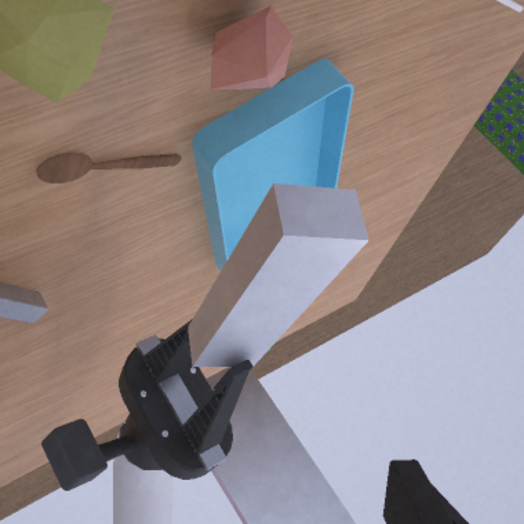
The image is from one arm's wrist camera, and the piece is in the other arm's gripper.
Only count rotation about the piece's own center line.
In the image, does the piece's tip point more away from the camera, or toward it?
toward
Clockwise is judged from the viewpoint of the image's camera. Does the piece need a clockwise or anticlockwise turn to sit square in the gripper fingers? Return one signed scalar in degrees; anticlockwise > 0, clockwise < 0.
24.4
